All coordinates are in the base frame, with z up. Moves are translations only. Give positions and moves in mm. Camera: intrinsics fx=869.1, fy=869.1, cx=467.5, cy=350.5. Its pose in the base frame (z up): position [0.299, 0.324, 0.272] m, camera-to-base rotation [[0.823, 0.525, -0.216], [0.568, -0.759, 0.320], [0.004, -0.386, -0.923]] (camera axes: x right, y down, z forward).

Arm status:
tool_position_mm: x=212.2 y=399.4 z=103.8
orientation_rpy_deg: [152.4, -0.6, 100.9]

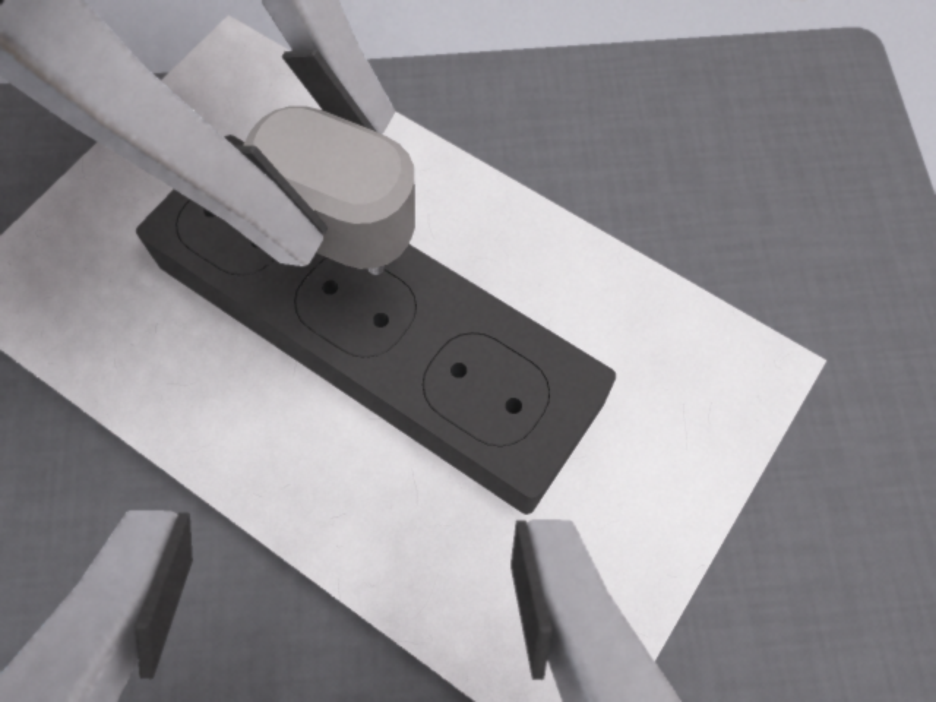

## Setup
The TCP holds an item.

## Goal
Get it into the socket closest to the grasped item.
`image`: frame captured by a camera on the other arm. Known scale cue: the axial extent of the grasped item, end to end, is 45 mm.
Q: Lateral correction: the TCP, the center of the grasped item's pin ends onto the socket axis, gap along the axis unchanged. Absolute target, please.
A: x=211.4 y=399.6 z=103.8
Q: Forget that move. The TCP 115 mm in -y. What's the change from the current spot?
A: x=0.0 y=-115.0 z=0.0
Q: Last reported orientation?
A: [152.4, -0.6, 100.9]
